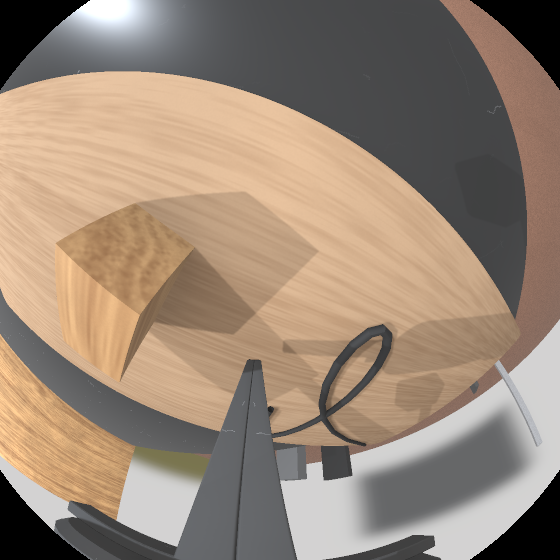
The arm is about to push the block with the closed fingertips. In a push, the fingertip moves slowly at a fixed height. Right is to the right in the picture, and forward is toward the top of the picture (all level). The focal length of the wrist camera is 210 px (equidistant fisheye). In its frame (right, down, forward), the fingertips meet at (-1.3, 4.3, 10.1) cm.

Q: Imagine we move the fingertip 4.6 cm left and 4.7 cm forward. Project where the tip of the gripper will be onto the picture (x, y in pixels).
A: (143, 286)

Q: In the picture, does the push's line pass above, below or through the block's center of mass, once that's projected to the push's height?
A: Above it

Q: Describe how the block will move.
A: It slides, and turns counterclockwise by about 25° (seen from above).

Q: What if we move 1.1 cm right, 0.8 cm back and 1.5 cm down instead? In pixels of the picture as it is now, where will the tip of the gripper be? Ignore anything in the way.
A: (277, 352)

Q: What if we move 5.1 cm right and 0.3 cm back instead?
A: (351, 365)

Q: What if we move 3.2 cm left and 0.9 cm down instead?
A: (201, 348)

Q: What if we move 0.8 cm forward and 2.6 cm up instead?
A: (247, 404)

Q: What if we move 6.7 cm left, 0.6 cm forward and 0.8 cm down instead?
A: (145, 336)
